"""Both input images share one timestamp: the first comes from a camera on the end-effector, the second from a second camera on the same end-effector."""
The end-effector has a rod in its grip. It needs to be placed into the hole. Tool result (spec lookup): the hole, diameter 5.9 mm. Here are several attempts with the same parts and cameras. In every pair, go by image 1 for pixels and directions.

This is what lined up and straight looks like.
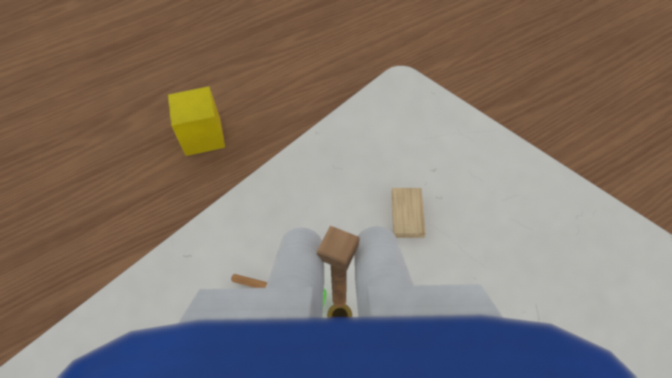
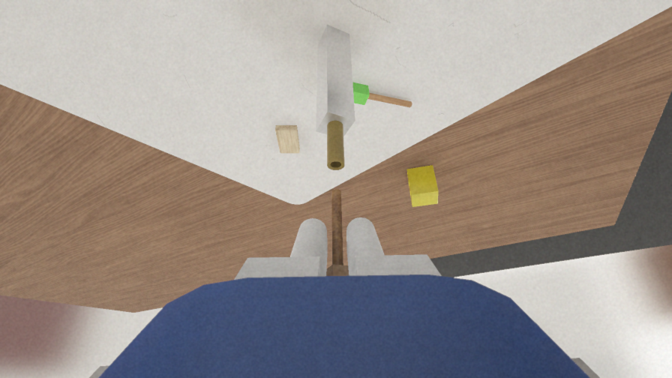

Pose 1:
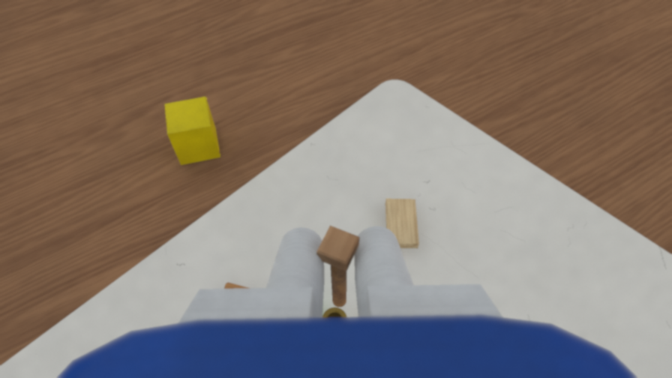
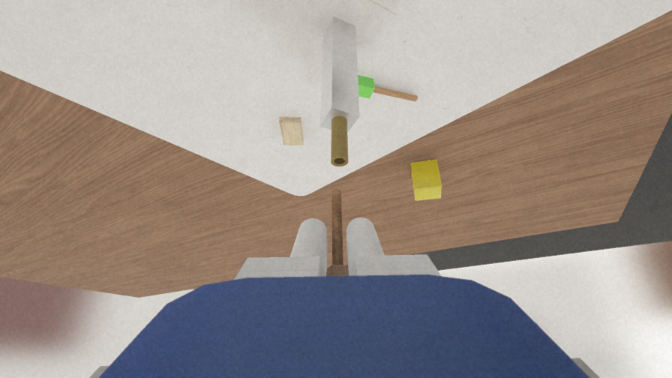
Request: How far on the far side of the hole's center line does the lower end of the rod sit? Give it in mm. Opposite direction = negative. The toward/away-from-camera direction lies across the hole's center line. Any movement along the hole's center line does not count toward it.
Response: 0.6
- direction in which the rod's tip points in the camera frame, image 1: [0.01, 0.53, 0.85]

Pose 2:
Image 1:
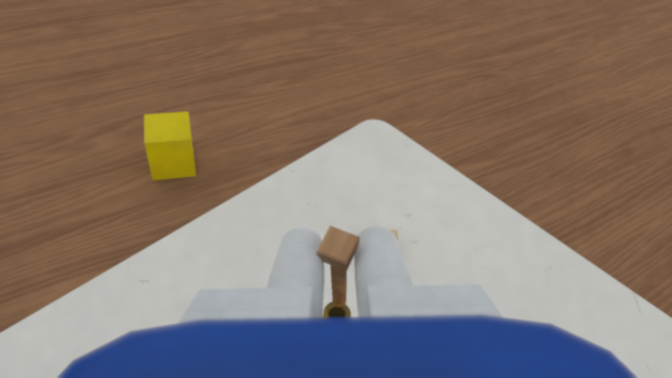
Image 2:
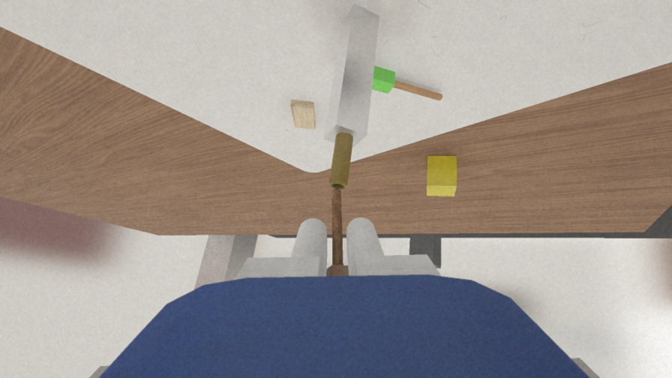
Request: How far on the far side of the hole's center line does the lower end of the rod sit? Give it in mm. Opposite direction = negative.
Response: 4.5
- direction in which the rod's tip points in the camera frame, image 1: [0.01, 0.53, 0.85]
